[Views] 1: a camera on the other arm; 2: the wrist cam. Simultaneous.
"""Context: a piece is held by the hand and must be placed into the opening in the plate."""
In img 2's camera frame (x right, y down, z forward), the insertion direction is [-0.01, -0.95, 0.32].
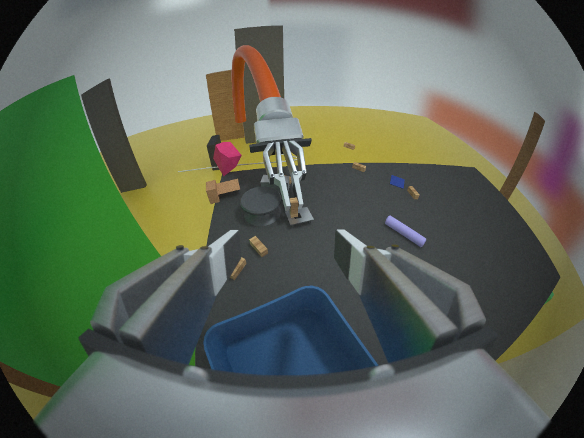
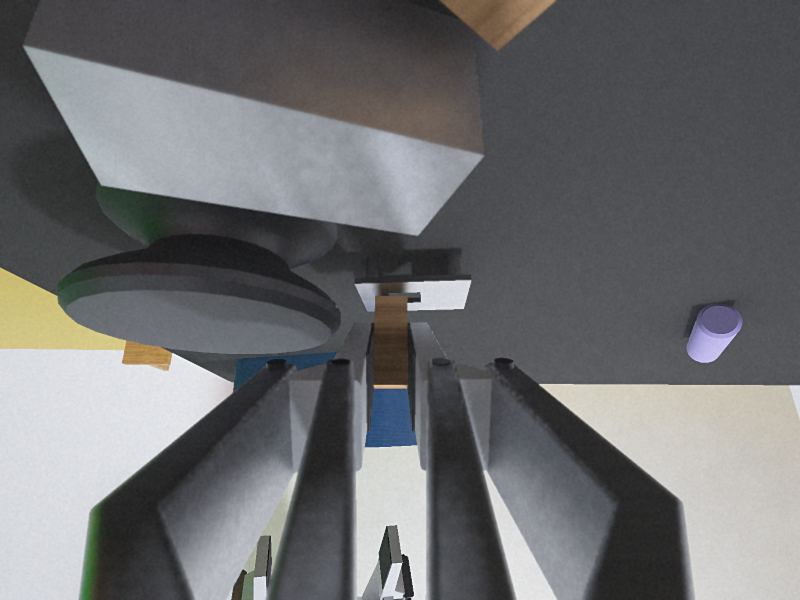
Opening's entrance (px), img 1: (297,215)
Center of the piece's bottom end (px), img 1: (293,214)
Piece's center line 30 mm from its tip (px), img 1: (293,201)
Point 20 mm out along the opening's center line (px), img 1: (297,207)
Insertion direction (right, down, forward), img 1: [0.01, 0.71, 0.71]
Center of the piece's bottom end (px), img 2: (391,300)
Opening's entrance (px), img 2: (405,297)
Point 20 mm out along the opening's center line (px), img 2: (405,348)
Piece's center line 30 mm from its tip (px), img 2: (390,379)
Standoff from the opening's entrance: 0.2 cm
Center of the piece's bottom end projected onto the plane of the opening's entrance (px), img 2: (391,296)
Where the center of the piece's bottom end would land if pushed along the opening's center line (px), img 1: (293,215)
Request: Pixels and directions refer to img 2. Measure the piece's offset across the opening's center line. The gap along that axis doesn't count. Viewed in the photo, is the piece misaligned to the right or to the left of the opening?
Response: Left
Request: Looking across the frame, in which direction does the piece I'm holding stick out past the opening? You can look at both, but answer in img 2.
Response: To the left.
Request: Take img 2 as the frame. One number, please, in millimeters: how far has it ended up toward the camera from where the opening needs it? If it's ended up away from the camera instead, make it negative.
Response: +2 mm
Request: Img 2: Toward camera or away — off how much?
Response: 2 mm toward the camera.
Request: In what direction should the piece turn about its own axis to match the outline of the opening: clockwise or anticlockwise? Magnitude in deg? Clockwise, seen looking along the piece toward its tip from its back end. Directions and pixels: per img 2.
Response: Anticlockwise, 5°
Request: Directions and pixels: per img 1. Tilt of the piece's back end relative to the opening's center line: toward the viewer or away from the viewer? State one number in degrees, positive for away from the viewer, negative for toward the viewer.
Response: -1
